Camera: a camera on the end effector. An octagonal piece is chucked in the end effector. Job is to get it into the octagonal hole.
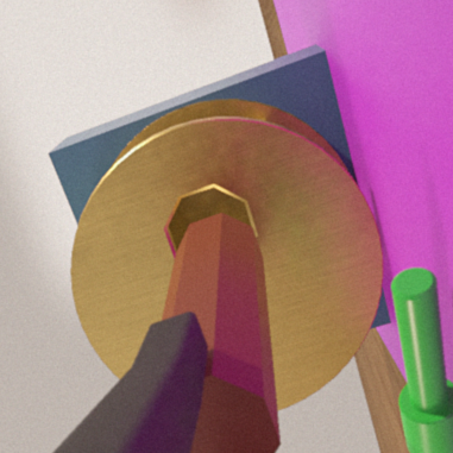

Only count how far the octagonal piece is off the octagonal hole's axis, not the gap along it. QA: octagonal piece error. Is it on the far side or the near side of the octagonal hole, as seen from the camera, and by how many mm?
Far side, 4.5 mm

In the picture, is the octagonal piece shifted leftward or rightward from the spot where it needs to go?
It's shifted rightward.

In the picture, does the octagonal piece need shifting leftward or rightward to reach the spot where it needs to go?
It needs shifting leftward.
